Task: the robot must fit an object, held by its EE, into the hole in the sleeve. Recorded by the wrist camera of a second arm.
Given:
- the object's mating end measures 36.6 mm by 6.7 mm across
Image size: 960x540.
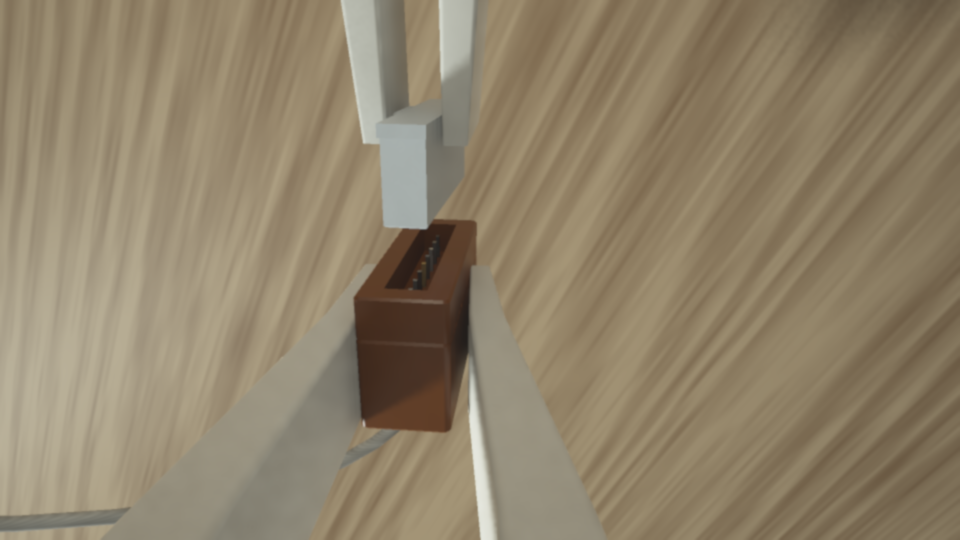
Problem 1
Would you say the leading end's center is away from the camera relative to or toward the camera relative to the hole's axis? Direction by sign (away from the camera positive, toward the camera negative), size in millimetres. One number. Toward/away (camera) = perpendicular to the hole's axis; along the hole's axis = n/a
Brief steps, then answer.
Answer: Leading end at (430, 199), hole at (425, 251)
Gap along the axis ≈ 10.5 mm
Pushed straight in, it lands at (431, 255)
Its miss has a component of 3.4 px toward the camera
Scale that way ≈ 1.78 px/mm
Offset = 3.4 / 1.78 = 1.9 mm
=> -1.9
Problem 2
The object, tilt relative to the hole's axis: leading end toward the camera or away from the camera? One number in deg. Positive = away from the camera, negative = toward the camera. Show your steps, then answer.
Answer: Leading end at (430, 199)
10 mm back along its center line: (429, 142)
If it were straight, that would be at (429, 142)
The difference has a component of 0.0 px toward the camera
At about 0.93 px/mm, that's 0.0 / 0.93 = 0.0 mm
Its tail end leans asin(0.0 / 10) = 0° that way
=> 0
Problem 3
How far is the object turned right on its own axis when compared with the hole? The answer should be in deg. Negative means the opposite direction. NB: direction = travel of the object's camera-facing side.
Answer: -2
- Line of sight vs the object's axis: 76°
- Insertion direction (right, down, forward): [-0.01, 0.94, 0.35]
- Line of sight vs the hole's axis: 71°
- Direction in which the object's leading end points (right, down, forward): [-0.01, 0.94, 0.35]
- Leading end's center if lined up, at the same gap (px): (424, 196)
